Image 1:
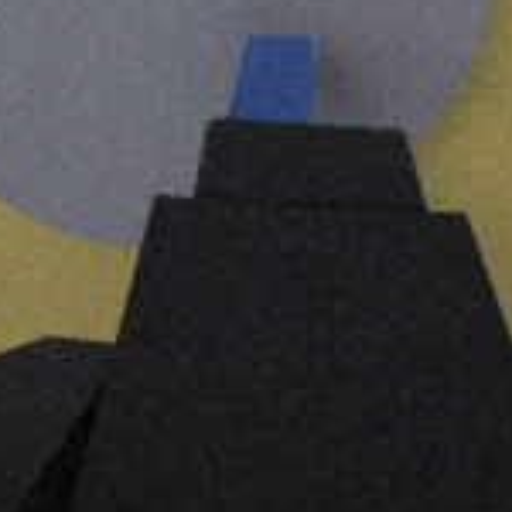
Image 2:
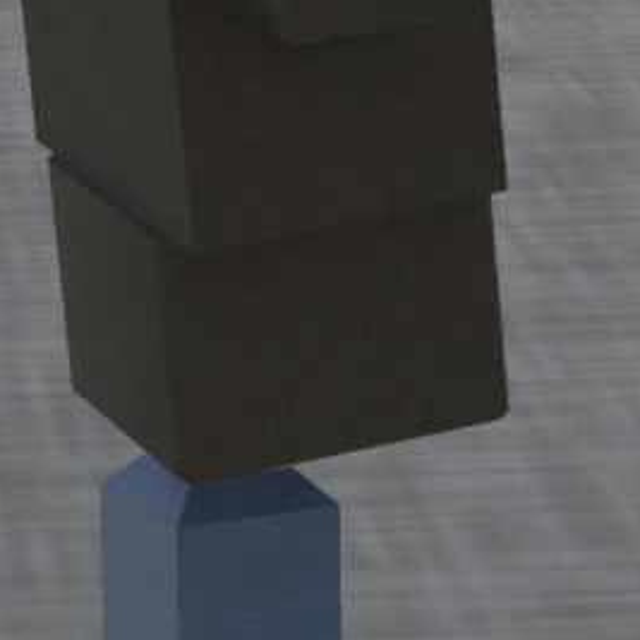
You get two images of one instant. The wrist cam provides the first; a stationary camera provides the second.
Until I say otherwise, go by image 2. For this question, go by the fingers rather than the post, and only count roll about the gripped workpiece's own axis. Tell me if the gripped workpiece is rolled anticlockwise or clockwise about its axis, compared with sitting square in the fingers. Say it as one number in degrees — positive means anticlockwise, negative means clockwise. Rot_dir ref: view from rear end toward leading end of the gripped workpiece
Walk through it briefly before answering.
Across its leading end, its midline runs from x=123, y=437 to x=446, y=368
Square in the fingers, that would run from x=129, y=441 to x=440, y=364
So it's rolled about 5° clockwise
So: -5

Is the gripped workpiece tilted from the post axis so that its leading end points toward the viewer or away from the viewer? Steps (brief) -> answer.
Leading end at x=286, y=402
20 mm back along its center line: x=253, y=60
If it were straight, that would be at x=281, y=53
The difference has a component of 4.8 px toward the viewer
At about 3.73 px/mm, that's 4.8 / 3.73 = 1.3 mm
Its rear end leans asin(1.3 / 20) = 4° that way, so its leading end points away from the viewer
So: away

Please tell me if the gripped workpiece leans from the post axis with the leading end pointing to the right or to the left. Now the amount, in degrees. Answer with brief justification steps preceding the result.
Leading end at x=286, y=402
20 mm back along its center line: x=253, y=60
If it were straight, that would be at x=281, y=53
The difference has a component of 27.9 px to the left
At about 18.18 px/mm, that's 27.9 / 18.18 = 1.5 mm
Its rear end leans asin(1.5 / 20) = 4° that way, so its leading end points to the right
So: right, 4 degrees

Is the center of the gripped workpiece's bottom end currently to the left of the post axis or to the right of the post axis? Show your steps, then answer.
Leading end at x=286, y=402, post at x=218, y=460
Gap along the axis ≈ 4.0 mm
Pushed straight on, it lands at x=287, y=471
Its miss has a component of 69.3 px to the right
Scale that way ≈ 17.77 px/mm
Offset = 69.3 / 17.77 = 3.9 mm
So: right

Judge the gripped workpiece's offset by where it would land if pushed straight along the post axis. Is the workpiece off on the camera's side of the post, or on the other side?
the camera's side

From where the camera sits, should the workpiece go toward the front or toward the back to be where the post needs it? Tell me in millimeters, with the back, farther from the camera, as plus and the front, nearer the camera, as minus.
+2.2 mm

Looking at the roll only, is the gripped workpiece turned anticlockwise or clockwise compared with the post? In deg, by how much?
clockwise, 5 degrees

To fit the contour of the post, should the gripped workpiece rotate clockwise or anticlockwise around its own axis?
anticlockwise
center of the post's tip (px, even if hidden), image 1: x=264, y=207
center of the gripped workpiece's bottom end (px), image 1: x=299, y=204
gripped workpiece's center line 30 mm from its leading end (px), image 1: x=306, y=421
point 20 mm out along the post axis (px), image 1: x=253, y=312
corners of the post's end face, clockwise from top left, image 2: x=144, y=453, x=243, y=439, x=292, y=466, x=192, y=481
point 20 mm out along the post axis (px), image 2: x=211, y=115
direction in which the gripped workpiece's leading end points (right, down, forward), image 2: [0.11, 0.97, 0.24]
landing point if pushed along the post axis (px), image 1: x=300, y=187
